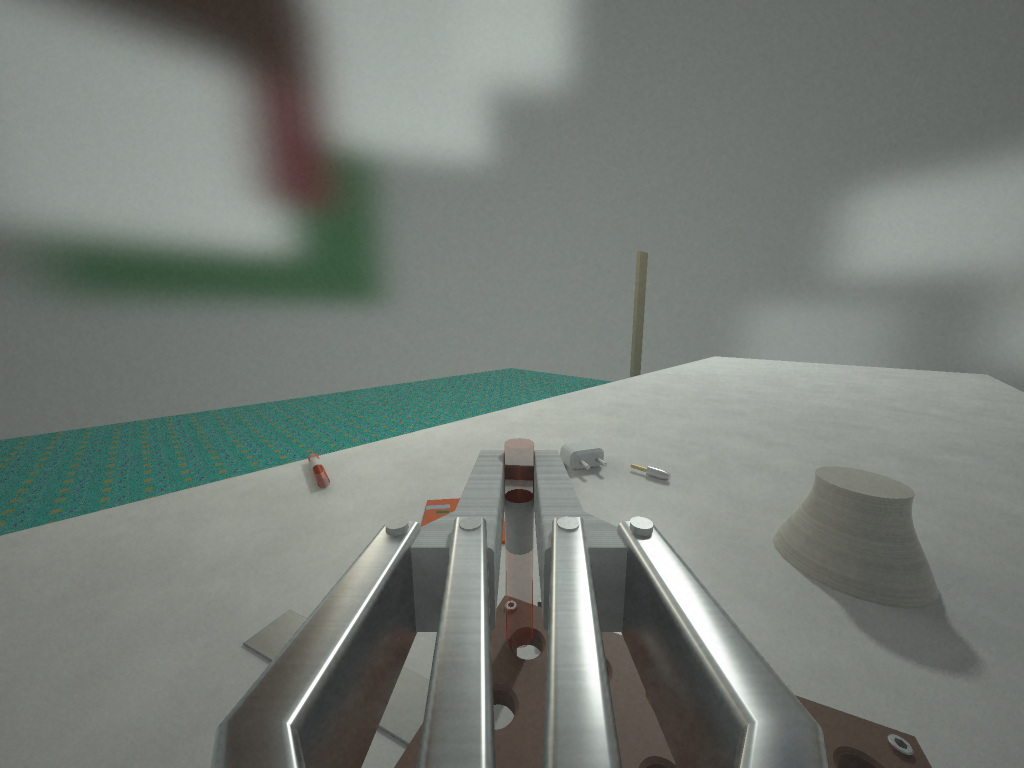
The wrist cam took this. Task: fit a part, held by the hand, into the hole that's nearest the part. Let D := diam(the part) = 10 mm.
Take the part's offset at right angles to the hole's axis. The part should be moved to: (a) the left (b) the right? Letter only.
b
